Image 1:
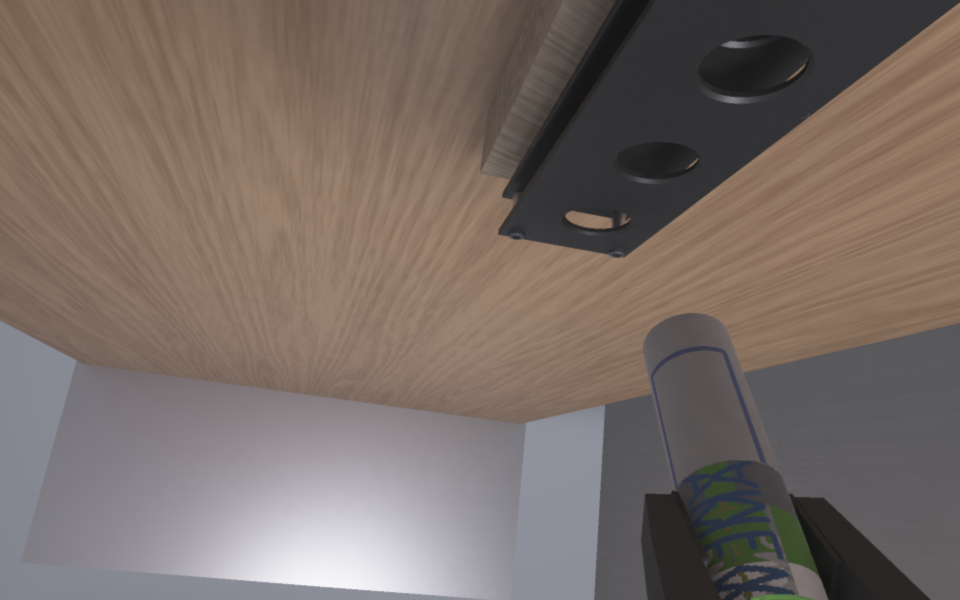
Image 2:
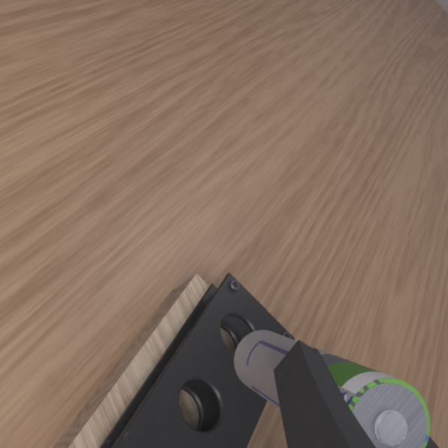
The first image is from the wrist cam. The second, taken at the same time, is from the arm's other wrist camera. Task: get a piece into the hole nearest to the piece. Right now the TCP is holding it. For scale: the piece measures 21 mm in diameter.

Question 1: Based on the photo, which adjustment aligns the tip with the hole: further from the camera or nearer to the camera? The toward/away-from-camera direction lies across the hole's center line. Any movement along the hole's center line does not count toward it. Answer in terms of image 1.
nearer

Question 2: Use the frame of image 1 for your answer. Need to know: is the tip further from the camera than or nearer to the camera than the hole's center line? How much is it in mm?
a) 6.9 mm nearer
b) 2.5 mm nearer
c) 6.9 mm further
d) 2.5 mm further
d

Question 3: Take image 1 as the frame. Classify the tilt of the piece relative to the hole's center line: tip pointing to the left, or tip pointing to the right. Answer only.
left

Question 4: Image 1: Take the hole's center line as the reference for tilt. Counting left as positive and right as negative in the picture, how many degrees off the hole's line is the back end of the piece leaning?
-11°

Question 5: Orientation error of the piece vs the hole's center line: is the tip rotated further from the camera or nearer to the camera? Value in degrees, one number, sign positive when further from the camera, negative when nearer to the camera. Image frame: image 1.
33

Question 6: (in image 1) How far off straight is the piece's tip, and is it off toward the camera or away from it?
33°, away from the camera
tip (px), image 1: [685, 344]
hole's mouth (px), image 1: [657, 164]
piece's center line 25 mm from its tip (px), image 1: [708, 421]
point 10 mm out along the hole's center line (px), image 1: [655, 198]
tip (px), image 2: [261, 359]
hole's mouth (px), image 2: [201, 404]
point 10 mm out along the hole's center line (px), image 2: [215, 398]
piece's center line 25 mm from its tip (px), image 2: [294, 376]
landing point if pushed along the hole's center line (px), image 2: [185, 392]
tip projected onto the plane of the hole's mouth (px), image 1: [689, 167]

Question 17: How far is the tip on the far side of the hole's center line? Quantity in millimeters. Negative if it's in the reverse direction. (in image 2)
-5.7
